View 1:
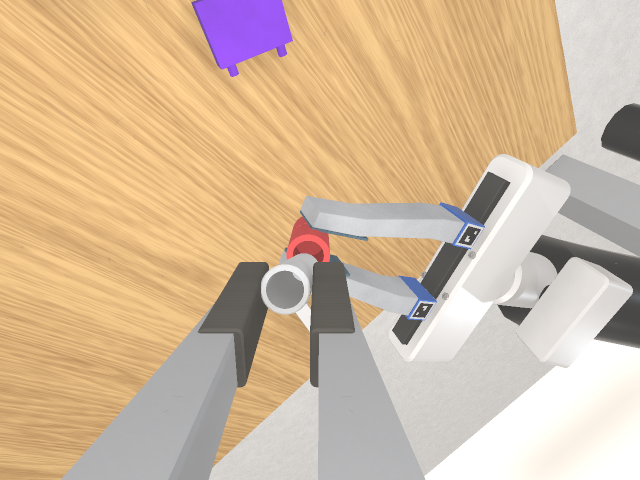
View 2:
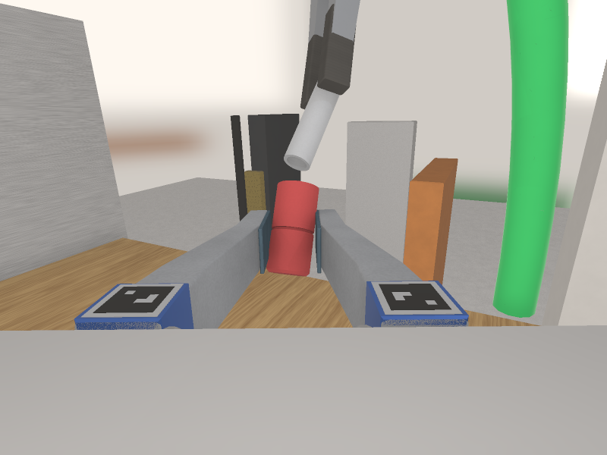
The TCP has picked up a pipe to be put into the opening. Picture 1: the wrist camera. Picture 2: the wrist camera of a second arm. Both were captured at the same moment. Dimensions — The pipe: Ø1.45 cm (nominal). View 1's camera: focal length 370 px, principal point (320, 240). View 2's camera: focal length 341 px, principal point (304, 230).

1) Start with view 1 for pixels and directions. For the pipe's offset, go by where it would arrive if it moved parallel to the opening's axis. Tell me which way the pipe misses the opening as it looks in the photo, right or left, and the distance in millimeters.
Left, 1.5 millimeters

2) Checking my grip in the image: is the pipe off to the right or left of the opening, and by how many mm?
Left, 1.5 mm

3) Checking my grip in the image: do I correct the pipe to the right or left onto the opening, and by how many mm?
Right, 1.5 mm

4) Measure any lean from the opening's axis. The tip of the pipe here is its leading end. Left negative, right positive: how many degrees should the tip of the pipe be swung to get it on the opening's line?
-4°

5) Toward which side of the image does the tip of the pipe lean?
Right

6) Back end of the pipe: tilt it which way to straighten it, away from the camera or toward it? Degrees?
Away from the camera, 16°

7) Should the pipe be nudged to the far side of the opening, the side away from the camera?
No
